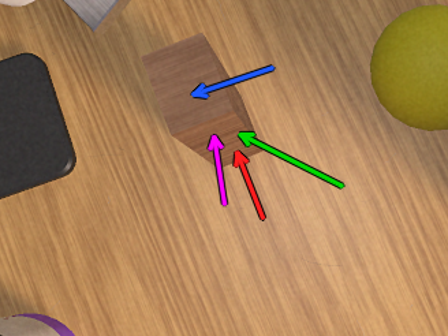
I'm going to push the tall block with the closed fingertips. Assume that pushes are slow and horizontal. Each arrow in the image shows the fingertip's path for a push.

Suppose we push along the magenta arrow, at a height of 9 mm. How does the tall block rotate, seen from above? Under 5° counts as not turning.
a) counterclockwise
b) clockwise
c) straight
b
